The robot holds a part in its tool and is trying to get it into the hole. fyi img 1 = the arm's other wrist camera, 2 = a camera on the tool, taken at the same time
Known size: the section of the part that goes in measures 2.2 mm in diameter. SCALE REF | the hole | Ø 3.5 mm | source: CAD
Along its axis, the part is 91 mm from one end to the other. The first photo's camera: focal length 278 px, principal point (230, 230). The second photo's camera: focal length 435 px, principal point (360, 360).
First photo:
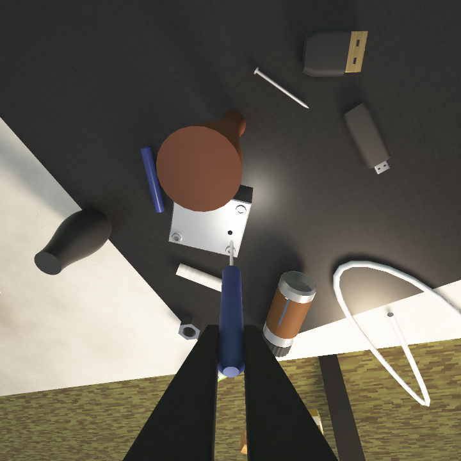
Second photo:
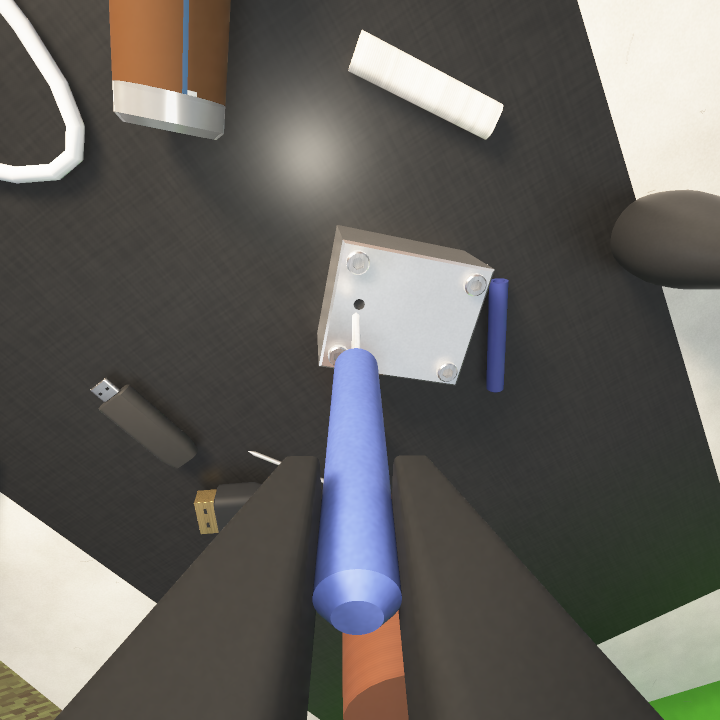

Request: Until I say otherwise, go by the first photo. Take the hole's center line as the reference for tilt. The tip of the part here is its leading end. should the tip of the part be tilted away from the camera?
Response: no
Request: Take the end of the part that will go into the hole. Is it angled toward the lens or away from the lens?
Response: Away from the lens
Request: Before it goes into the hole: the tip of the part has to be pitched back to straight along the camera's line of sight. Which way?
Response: Toward the lens
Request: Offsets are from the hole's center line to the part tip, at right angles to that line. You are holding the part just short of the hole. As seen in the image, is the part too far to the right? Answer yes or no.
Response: Yes
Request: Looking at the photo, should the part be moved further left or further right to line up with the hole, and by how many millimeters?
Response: Further left, 1.9 mm
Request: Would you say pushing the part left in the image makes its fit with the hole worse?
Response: No
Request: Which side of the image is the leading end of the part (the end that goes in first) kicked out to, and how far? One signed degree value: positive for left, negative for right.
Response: 5°
